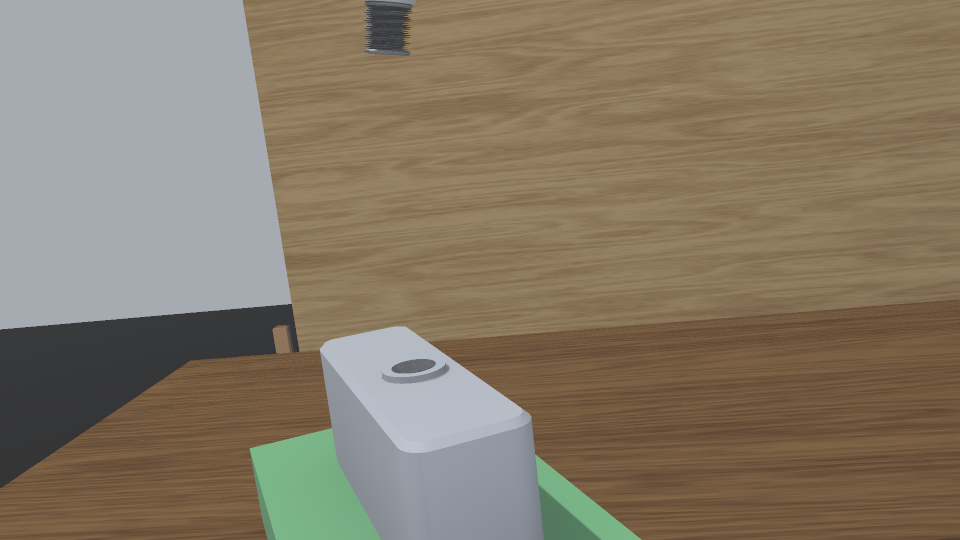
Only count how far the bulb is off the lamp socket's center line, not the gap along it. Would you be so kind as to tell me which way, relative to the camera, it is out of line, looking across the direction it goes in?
Toward the camera
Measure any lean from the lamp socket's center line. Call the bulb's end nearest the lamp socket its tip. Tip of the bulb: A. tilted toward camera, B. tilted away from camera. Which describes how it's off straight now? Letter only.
B
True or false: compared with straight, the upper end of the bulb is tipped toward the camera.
True
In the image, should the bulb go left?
Yes
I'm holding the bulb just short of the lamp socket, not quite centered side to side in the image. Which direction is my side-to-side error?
Rightward.
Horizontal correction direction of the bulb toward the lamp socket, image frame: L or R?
L
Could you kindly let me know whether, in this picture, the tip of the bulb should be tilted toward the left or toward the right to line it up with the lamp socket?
The tip should be tilted toward the right.
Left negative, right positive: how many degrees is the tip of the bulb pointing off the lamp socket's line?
-10°
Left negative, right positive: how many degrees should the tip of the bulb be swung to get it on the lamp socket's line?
10°
